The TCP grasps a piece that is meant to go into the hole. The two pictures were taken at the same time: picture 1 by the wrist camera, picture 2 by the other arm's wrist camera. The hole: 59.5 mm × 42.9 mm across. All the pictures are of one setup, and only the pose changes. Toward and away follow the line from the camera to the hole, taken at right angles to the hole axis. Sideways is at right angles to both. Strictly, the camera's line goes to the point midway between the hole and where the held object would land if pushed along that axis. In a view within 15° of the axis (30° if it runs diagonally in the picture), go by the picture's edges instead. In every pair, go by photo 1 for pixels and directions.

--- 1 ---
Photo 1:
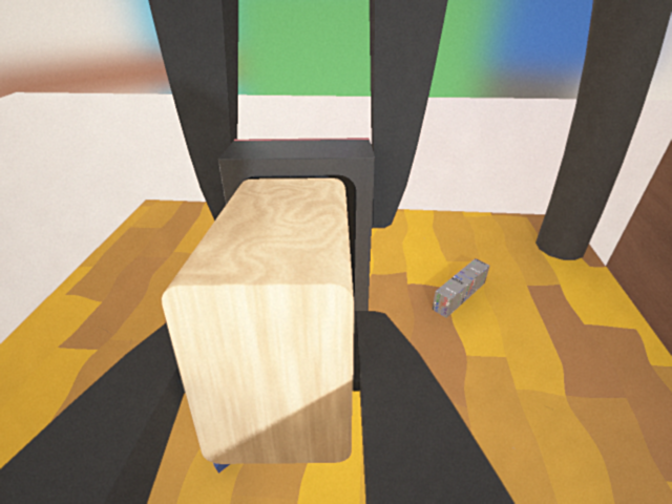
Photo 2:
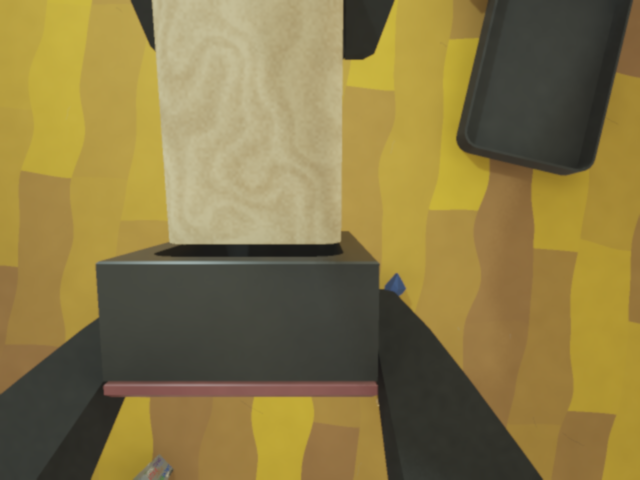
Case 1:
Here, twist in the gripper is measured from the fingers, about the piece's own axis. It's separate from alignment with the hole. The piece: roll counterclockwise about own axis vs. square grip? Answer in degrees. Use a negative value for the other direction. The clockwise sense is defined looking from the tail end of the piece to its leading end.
0.0
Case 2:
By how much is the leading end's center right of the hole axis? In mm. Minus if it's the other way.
-2
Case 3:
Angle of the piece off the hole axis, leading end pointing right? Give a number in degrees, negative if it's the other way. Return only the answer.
0.5
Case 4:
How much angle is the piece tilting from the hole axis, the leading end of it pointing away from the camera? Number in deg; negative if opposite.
3.3
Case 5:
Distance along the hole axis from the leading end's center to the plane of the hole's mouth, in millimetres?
4 mm

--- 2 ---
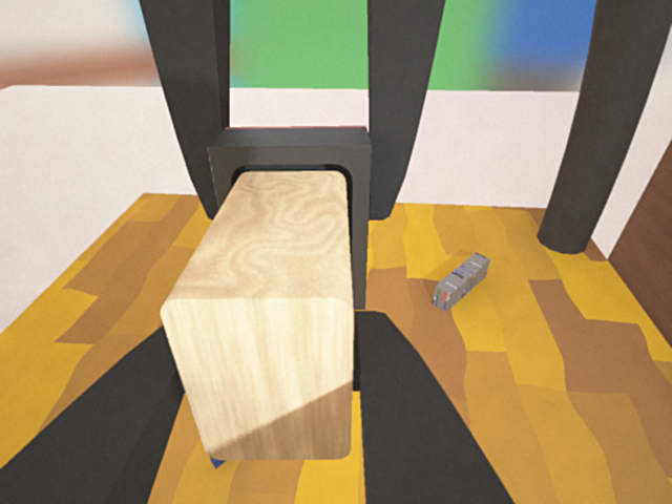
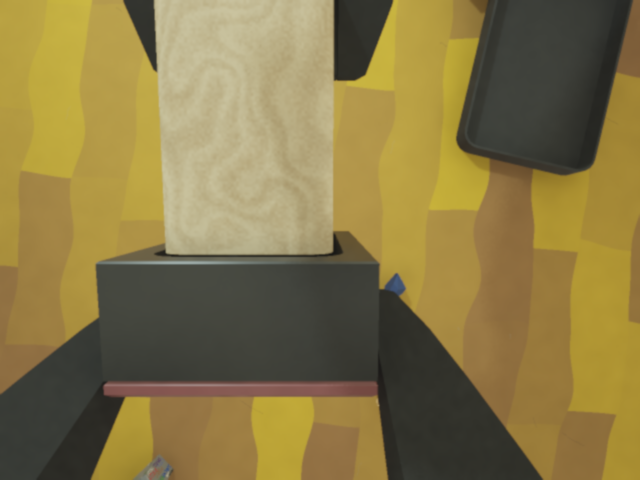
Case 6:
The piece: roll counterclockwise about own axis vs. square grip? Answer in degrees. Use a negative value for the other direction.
0.0
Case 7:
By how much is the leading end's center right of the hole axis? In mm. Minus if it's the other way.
0
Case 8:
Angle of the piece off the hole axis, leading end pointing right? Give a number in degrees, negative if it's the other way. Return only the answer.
0.0
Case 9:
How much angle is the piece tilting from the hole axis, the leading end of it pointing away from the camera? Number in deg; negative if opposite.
0.0
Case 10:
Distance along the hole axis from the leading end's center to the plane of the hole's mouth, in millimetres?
0 mm

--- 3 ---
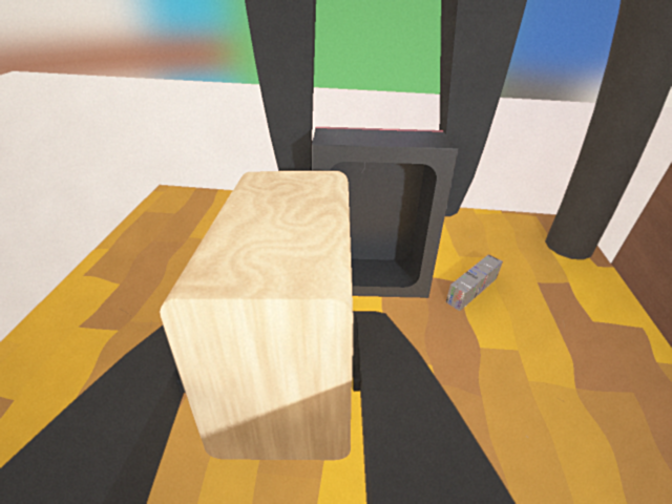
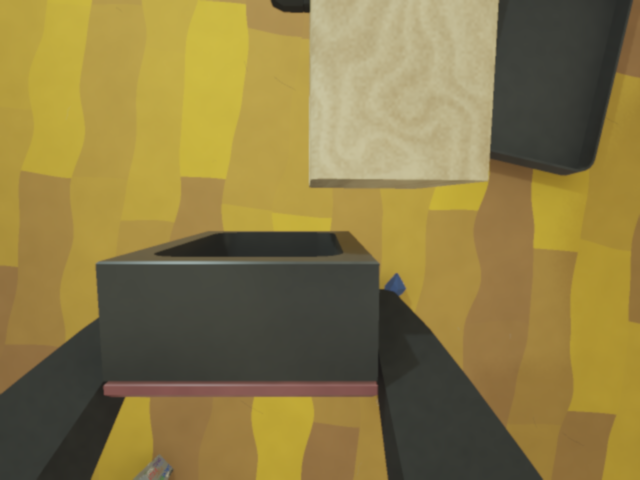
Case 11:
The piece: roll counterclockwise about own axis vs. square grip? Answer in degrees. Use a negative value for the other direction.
0.0
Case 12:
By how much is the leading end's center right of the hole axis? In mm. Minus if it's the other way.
-32
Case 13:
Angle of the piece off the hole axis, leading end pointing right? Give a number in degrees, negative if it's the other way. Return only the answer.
0.5
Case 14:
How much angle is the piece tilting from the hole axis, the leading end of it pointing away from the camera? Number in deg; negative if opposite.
-0.1
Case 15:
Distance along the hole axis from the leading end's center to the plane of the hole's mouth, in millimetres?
16 mm

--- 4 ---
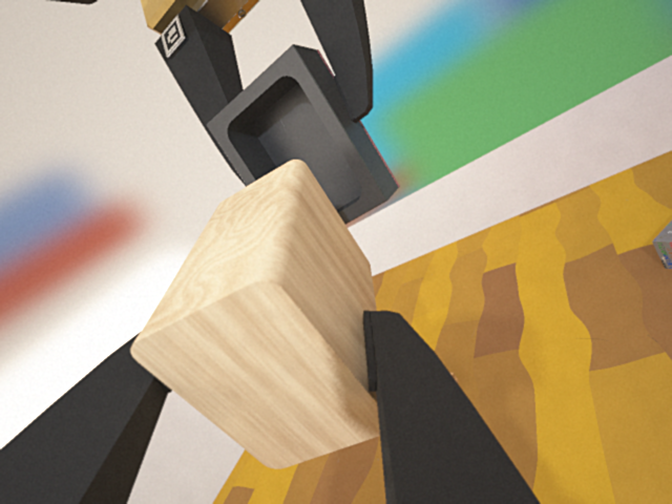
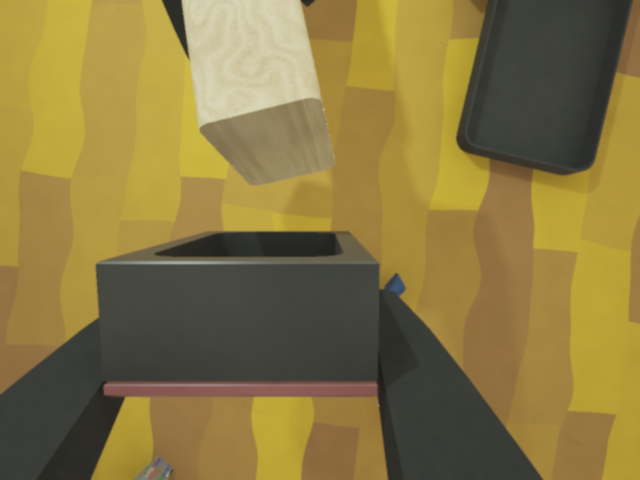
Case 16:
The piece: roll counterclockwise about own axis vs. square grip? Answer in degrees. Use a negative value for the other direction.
29.7
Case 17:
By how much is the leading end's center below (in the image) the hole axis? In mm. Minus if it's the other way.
29
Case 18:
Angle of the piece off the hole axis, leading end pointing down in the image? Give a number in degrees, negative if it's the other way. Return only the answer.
-17.5
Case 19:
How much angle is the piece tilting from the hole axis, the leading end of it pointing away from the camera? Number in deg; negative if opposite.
12.4
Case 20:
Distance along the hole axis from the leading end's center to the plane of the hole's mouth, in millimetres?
30 mm

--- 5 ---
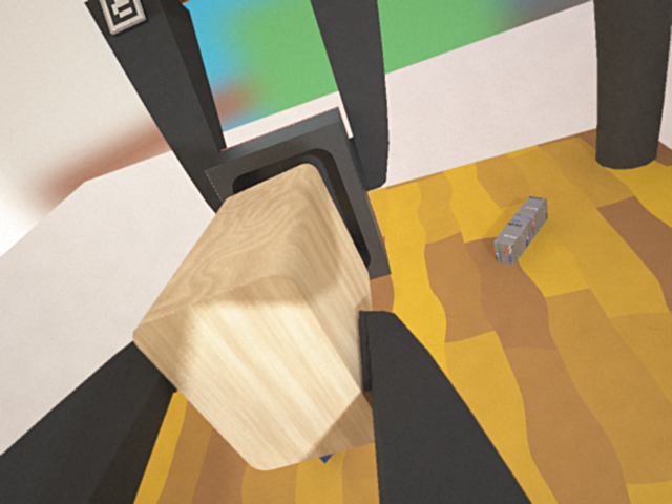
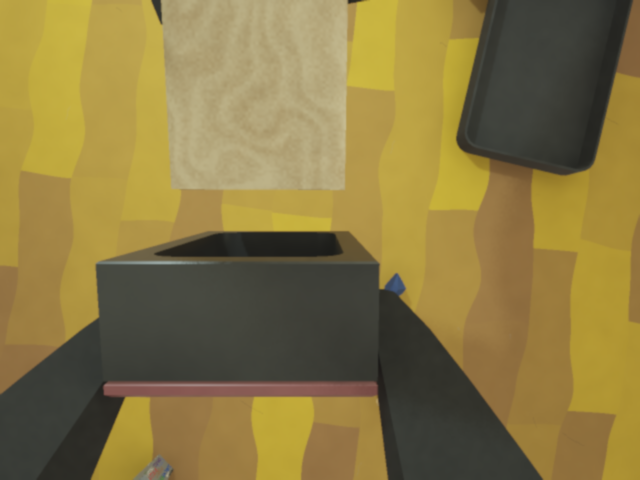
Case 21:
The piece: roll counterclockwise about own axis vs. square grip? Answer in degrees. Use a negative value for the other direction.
24.1
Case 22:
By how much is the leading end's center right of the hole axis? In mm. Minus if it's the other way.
-1
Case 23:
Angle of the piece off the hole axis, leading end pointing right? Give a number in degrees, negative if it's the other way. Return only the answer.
1.4
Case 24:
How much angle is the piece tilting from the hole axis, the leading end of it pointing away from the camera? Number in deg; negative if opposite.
1.8
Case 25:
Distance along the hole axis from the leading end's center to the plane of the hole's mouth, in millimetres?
15 mm
